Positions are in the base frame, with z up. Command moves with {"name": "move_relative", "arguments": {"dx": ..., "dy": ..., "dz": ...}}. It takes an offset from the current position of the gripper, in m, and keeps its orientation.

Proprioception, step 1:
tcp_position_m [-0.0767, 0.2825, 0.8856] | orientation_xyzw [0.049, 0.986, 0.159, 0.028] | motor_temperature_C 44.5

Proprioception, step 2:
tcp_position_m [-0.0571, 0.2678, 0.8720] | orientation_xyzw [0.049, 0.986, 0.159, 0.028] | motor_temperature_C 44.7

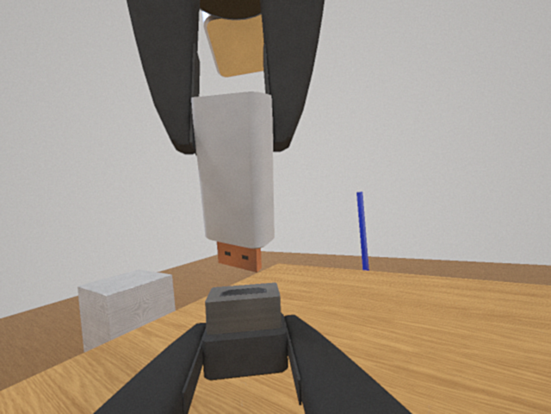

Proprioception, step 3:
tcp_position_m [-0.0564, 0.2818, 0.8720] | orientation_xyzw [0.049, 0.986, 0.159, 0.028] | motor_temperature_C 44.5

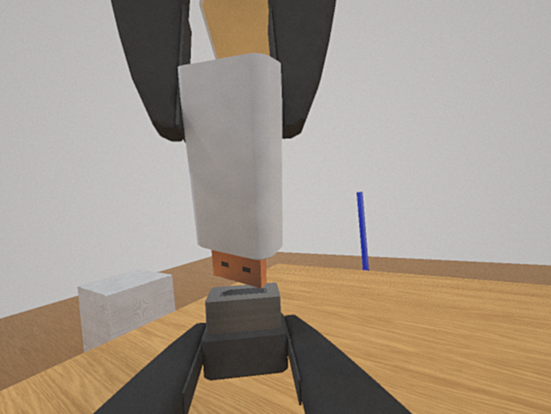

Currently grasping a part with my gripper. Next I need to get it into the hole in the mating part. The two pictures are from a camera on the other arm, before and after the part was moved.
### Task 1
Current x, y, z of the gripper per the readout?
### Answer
[-0.0564, 0.2818, 0.8720]
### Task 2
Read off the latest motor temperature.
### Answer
44.5 C
